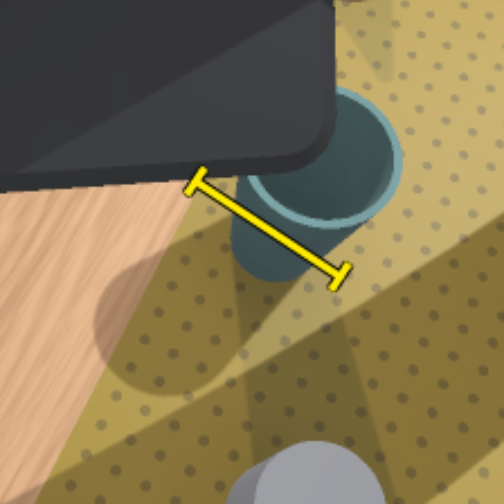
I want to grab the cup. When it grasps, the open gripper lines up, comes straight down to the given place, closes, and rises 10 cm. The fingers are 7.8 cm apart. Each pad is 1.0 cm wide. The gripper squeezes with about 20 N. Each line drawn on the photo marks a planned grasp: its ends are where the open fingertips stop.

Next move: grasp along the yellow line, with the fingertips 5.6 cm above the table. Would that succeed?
Yes
